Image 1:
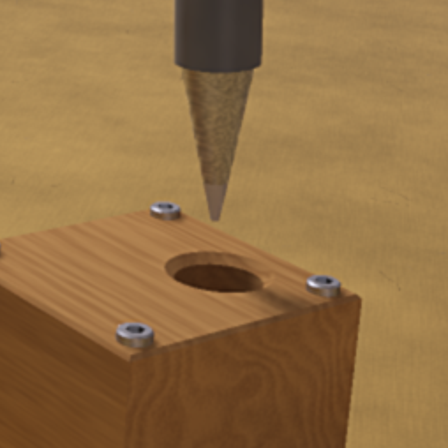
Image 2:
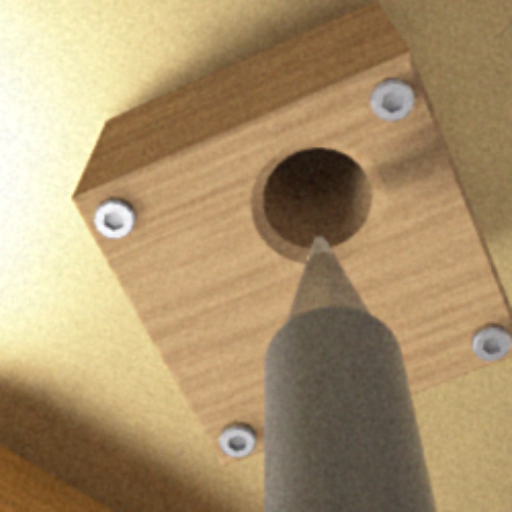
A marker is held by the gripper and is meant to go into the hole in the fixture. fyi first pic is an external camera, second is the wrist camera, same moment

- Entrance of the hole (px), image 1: [219, 271]
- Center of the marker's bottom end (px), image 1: [214, 219]
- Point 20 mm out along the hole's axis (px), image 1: [228, 176]
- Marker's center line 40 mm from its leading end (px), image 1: [218, 24]
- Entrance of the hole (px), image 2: [318, 204]
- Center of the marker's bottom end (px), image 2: [319, 241]
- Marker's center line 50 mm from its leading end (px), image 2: [343, 460]
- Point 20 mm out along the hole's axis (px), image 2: [327, 256]
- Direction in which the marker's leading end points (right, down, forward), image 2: [-0.01, -0.45, 0.89]
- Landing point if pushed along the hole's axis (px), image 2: [314, 213]
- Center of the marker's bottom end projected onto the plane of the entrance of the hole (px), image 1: [210, 270]
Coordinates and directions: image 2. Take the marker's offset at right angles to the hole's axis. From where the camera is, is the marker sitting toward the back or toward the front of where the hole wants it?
back
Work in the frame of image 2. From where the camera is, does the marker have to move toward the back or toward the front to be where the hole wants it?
front
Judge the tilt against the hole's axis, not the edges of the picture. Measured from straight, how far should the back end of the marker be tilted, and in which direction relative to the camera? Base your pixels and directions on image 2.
4°, toward the camera
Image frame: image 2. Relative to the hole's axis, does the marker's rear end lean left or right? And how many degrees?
Left, 1°
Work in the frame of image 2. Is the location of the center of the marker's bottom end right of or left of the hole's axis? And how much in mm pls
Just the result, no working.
Left, 0.8 mm
